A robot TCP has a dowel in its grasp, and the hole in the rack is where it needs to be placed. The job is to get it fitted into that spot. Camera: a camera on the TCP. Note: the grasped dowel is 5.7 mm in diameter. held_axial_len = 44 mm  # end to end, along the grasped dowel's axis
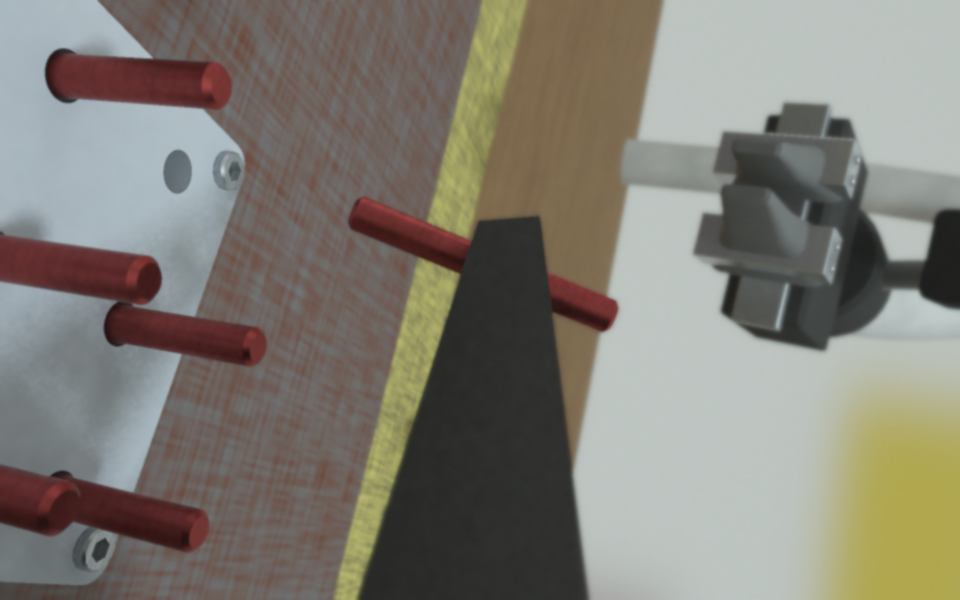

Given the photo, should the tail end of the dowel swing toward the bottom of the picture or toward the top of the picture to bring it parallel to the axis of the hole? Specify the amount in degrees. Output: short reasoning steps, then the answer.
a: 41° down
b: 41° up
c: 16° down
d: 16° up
Tip at [353, 211]
30 mm back along its center line: [529, 283]
If it were straight, that would be at [537, 232]
The difference has a component of 54.6 px toward the bottom of the picture
At about 6.57 px/mm, that's 54.6 / 6.57 = 8.3 mm
Its tail end leans asin(8.3 / 30) = 16° that way, so its tip points toward the top of the picture
Final answer: d
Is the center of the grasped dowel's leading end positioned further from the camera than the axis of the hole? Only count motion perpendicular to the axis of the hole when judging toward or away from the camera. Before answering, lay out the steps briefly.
Tip at [353, 211], hole at [178, 171]
Gap along the axis ≈ 27.4 mm
Pushed straight in, it lands at [205, 194]
Its miss has a component of 28.8 px further from the camera
Scale that way ≈ 3.95 px/mm
Offset = 28.8 / 3.95 = 7.3 mm
Final answer: yes
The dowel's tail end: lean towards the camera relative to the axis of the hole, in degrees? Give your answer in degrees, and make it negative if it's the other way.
-18
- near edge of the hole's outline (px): [163, 169]
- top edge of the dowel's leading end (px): [357, 198]
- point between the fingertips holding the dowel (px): [515, 259]
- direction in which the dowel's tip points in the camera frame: [-0.92, -0.38, -0.03]
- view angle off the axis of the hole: 52°
